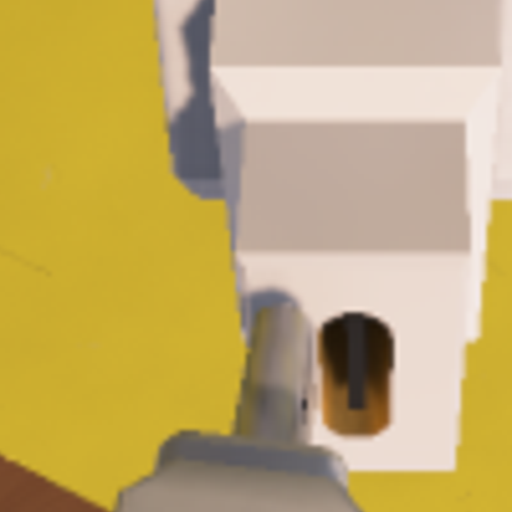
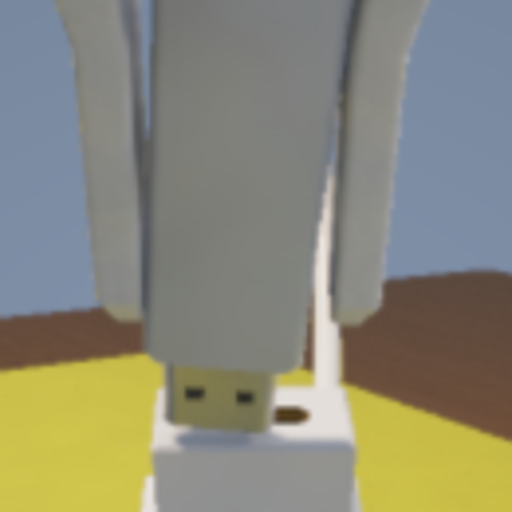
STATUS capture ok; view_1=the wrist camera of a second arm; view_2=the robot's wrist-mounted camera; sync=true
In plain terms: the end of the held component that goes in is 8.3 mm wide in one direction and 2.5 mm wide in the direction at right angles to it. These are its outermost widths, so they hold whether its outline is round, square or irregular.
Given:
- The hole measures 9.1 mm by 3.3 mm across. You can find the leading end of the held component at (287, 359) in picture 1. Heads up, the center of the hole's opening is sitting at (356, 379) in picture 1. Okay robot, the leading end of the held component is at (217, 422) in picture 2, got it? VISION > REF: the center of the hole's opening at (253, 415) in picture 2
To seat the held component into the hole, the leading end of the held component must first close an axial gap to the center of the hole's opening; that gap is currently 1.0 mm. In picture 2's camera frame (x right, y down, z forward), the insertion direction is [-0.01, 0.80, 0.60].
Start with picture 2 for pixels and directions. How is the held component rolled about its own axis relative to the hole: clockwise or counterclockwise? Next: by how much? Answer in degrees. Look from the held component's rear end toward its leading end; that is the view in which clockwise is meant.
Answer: clockwise, 2 deg

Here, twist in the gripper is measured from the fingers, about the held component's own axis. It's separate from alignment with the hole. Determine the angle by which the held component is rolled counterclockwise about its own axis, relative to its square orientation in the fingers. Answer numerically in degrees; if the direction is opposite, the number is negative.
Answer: 0

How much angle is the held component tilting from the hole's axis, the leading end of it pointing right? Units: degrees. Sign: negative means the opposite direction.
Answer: -4

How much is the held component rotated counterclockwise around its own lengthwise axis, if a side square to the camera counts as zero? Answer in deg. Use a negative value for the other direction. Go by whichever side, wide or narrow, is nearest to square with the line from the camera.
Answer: +1

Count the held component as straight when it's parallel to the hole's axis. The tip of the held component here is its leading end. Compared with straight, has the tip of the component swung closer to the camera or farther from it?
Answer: farther

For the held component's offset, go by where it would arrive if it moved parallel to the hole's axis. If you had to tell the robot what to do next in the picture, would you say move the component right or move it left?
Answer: I'd say move it right.

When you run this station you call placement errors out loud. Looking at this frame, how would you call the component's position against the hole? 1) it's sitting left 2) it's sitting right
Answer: 1

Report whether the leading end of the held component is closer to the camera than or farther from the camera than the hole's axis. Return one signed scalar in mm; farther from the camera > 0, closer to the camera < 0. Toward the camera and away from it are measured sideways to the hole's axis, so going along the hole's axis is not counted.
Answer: -2.9

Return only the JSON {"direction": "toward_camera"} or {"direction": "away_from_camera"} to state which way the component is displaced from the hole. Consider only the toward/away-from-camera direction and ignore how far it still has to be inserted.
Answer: {"direction": "toward_camera"}

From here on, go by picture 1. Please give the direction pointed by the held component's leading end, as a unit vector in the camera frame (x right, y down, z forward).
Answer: [0.12, -0.88, 0.47]

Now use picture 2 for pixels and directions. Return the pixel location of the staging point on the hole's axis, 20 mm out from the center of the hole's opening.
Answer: (255, 153)

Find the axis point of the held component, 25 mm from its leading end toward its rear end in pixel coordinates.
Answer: (244, 85)

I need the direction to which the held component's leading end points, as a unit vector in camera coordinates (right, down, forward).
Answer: [-0.09, 0.72, 0.69]

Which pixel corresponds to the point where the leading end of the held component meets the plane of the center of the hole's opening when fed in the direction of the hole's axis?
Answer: (217, 434)

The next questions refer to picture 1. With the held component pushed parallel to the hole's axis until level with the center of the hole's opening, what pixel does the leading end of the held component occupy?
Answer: (288, 340)
